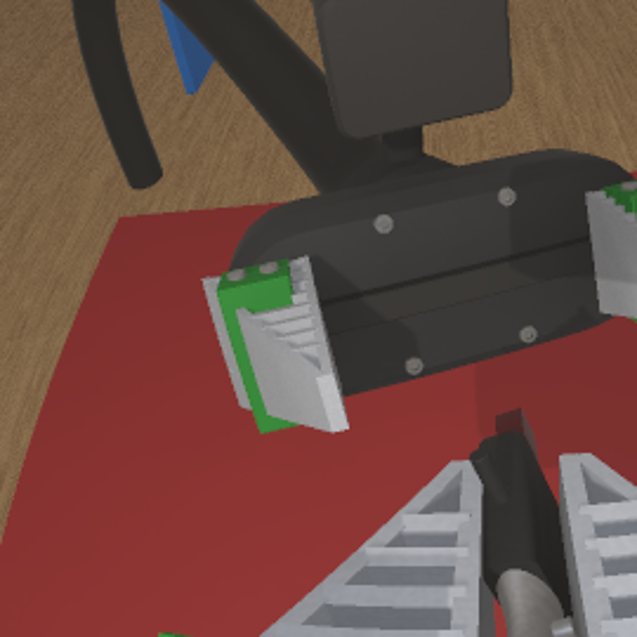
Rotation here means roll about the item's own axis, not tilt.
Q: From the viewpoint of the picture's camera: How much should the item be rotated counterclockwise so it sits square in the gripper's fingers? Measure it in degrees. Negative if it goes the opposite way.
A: -18
